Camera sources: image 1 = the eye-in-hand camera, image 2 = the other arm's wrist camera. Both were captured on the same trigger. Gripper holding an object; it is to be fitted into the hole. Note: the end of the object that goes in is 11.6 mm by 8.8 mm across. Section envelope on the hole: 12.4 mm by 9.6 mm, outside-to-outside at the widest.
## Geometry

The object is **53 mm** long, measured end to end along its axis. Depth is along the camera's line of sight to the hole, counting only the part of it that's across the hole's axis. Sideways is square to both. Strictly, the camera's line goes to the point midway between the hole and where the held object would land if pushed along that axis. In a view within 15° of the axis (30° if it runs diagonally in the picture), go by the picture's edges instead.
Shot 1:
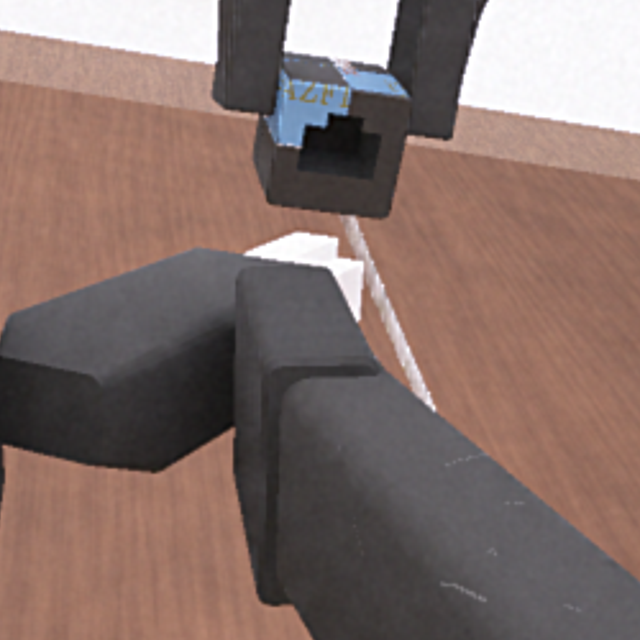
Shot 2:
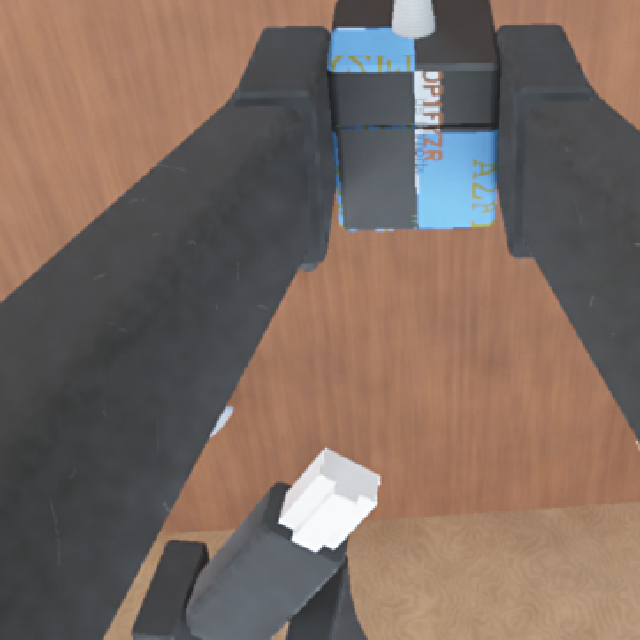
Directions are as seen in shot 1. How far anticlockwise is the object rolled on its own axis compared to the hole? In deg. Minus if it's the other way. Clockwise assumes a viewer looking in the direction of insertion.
8
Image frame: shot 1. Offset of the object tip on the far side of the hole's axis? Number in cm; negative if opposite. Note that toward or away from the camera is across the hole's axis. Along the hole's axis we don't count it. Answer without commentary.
-0.76
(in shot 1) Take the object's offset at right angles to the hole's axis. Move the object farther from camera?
Yes
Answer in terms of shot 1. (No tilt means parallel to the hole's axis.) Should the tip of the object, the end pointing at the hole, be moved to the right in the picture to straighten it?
No
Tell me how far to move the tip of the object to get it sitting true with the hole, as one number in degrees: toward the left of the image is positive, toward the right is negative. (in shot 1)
25°
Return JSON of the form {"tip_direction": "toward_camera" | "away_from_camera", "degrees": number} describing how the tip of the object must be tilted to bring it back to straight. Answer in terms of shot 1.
{"tip_direction": "toward_camera", "degrees": 22}
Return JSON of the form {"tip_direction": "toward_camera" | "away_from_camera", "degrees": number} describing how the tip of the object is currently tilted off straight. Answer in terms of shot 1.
{"tip_direction": "away_from_camera", "degrees": 22}
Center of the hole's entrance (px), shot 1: [339, 152]
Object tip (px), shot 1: [315, 283]
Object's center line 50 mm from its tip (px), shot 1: [66, 400]
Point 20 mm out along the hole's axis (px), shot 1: [359, 189]
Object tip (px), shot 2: [350, 475]
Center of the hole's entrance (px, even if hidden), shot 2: [416, 185]
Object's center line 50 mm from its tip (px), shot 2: [224, 617]
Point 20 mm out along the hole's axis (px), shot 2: [418, 291]
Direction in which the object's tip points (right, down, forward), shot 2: [0.56, -0.71, -0.42]
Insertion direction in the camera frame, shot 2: [0.02, -0.82, -0.58]
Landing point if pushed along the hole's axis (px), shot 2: [325, 189]
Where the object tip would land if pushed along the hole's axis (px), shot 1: [260, 139]
